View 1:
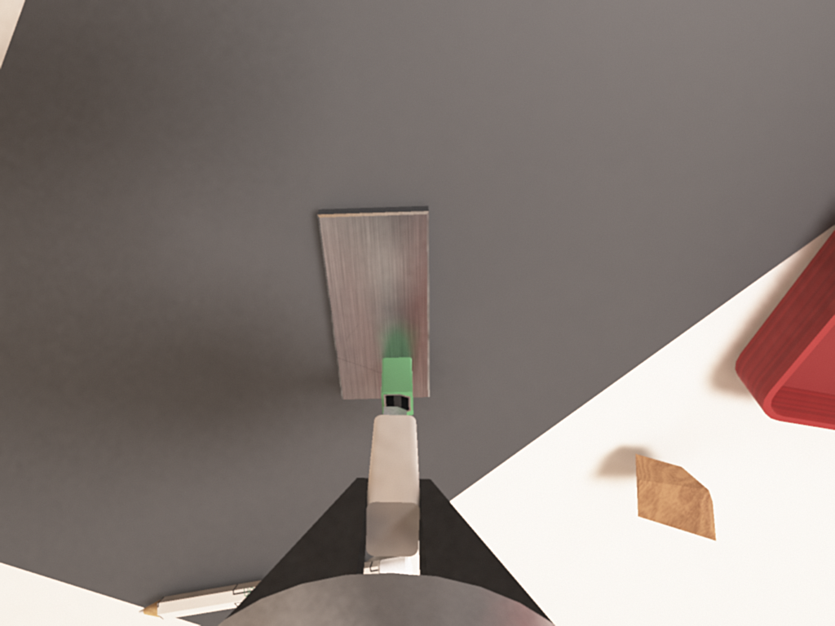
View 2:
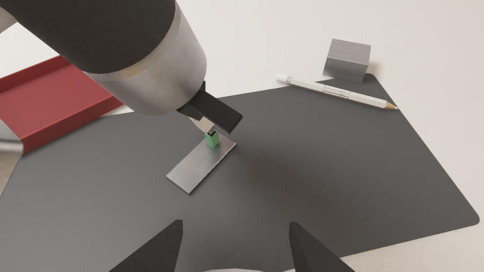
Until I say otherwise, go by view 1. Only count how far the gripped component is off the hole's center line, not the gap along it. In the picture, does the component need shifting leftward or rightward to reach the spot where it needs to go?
It needs shifting rightward.

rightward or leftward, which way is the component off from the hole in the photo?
leftward

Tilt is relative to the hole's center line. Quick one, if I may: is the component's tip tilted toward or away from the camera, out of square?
Away

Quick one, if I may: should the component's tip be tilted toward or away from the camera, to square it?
Toward
